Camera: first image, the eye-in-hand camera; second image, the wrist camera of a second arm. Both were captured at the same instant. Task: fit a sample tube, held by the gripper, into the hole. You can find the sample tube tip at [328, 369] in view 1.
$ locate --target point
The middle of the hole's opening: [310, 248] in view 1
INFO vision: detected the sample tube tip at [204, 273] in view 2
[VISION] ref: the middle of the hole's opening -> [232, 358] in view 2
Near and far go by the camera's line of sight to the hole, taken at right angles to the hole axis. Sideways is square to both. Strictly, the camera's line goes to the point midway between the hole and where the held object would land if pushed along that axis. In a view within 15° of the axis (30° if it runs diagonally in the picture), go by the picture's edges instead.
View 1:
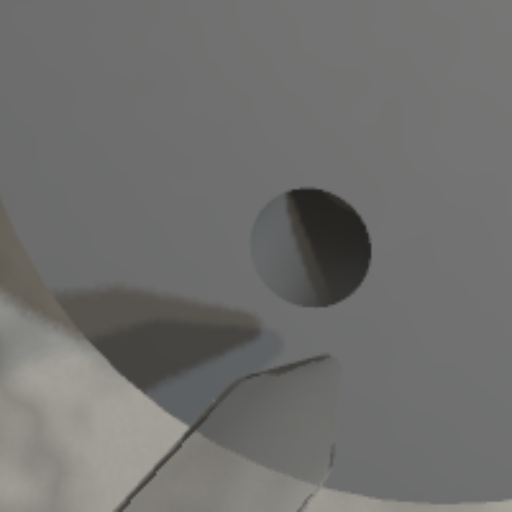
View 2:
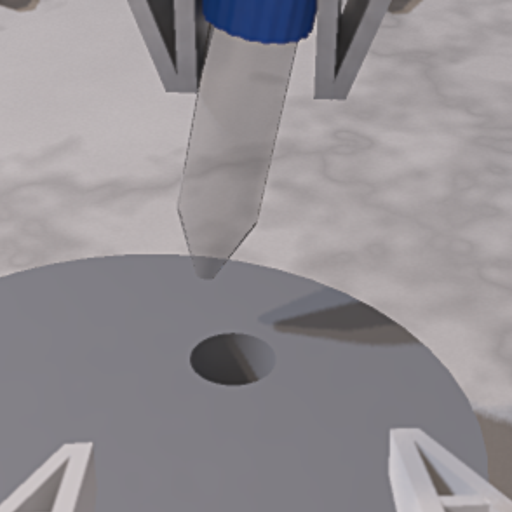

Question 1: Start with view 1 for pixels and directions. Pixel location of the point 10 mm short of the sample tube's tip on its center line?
[266, 445]

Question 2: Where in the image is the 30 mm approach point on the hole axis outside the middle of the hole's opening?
[169, 467]

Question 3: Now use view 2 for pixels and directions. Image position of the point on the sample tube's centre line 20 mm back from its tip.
[233, 131]

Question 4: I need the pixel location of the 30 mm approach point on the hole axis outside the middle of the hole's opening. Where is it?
[233, 145]

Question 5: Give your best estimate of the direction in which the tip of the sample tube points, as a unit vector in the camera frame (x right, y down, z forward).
[-0.16, 0.73, 0.66]

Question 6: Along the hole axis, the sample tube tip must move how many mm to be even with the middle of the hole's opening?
8.7 mm

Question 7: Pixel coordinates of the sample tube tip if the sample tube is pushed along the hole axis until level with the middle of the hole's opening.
[205, 330]

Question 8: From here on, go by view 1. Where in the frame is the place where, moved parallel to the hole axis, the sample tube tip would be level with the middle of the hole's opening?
[356, 313]

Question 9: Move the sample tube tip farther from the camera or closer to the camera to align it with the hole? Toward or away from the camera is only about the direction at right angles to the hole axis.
closer

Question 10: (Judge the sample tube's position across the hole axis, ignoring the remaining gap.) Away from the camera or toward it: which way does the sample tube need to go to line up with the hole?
toward

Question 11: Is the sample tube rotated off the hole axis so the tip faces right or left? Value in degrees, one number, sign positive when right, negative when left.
8

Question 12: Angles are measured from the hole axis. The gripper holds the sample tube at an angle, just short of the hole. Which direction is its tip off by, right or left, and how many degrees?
Right, 8 degrees

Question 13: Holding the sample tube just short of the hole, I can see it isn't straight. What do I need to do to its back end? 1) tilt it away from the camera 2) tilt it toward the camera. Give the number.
2

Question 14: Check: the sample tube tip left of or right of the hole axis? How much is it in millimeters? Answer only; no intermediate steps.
6.4 mm right

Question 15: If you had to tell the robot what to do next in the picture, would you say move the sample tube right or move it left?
I'd say move it left.

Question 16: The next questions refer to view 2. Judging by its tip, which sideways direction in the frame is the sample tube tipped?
Left

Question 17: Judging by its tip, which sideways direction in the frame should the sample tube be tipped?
Right

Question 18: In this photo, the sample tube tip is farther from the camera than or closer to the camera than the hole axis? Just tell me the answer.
farther
